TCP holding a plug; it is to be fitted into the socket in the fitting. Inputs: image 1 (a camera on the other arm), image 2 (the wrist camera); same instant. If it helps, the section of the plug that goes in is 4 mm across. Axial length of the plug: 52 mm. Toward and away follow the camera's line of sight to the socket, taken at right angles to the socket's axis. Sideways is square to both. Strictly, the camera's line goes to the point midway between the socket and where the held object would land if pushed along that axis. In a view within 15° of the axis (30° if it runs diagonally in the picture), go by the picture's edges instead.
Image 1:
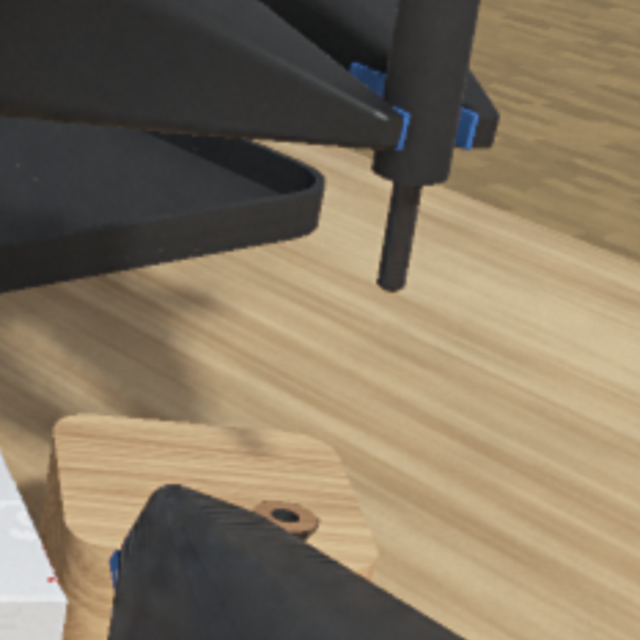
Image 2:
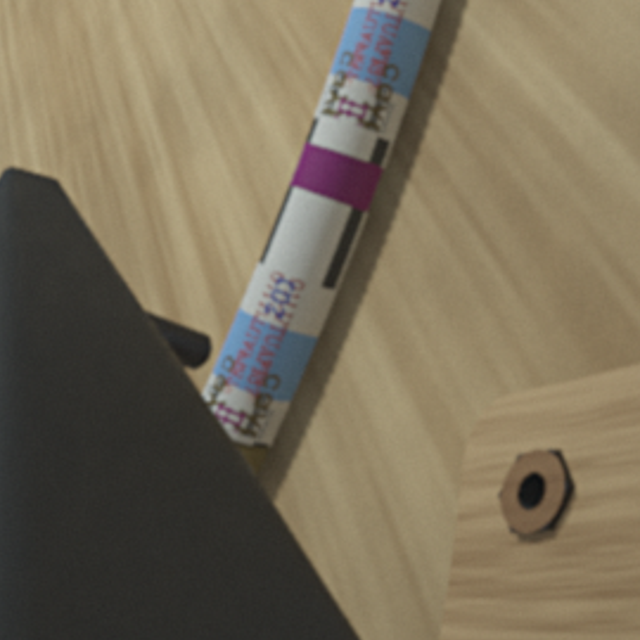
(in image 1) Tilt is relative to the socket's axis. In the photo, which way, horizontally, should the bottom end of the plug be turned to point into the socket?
Left
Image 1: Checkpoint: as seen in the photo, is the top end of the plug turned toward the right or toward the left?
left
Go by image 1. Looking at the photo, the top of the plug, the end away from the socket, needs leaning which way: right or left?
right
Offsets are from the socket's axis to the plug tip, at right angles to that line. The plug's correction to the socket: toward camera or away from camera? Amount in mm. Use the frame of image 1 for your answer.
Away from camera, 7.1 mm.
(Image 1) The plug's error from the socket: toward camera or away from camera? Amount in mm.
Toward camera, 7.1 mm.
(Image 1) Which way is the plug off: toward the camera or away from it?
Toward the camera, 7.1 mm.
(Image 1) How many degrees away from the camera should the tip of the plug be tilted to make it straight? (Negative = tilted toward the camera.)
-4°
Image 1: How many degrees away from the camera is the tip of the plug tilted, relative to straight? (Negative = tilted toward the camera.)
4°
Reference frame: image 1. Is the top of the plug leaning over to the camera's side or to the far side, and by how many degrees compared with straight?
To the camera's side, 4 degrees.
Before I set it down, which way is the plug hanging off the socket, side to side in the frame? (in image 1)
Right
